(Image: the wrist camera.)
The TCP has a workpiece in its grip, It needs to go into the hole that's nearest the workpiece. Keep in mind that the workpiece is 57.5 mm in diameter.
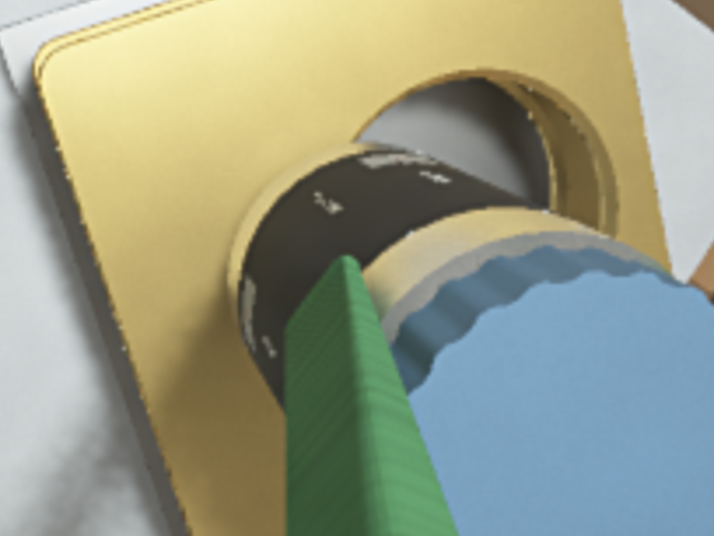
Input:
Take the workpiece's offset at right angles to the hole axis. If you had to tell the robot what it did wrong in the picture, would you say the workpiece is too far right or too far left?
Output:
I'd say it's too far left.
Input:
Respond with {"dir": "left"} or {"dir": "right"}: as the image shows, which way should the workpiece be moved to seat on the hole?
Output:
{"dir": "right"}
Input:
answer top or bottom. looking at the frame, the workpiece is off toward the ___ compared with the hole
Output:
bottom
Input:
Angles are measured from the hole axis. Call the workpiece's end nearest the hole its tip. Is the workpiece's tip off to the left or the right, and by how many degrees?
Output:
The right, 3.2°
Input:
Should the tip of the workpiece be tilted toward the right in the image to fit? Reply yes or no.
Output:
no
